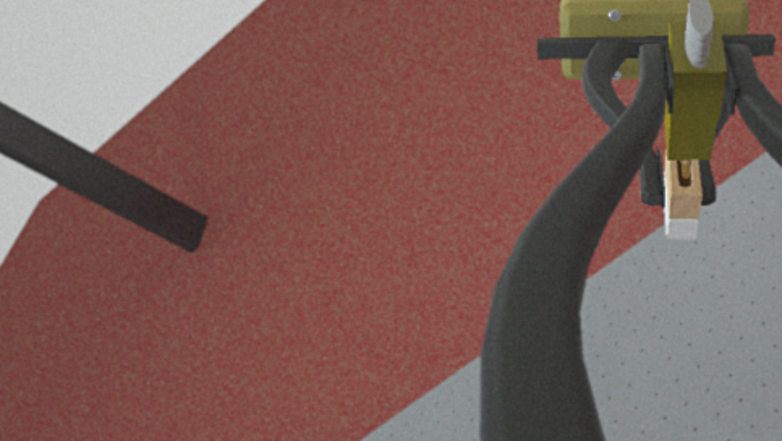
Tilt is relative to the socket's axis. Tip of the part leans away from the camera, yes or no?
Yes
